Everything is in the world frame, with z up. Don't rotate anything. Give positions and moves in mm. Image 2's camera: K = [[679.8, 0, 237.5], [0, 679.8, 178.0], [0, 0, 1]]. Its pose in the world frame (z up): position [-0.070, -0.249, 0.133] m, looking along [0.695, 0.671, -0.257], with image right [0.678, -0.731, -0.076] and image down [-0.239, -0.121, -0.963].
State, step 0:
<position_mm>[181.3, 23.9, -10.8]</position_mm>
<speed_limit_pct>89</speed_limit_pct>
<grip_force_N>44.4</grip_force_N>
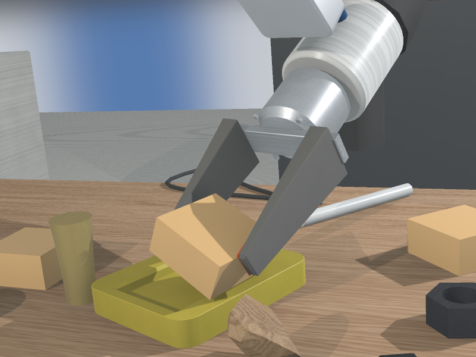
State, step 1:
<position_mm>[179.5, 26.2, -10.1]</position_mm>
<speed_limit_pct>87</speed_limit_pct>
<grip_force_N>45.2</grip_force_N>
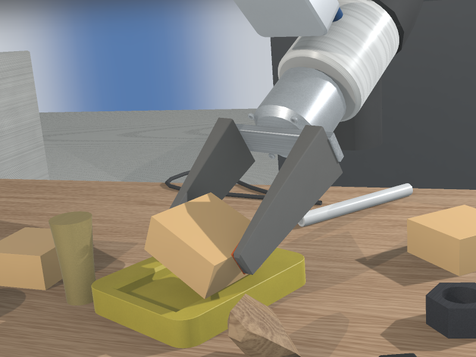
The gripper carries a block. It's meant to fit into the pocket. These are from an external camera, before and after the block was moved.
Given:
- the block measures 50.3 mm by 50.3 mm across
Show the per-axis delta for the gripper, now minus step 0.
[-1.8, 2.3, 0.7]
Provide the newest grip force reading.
45.2 N
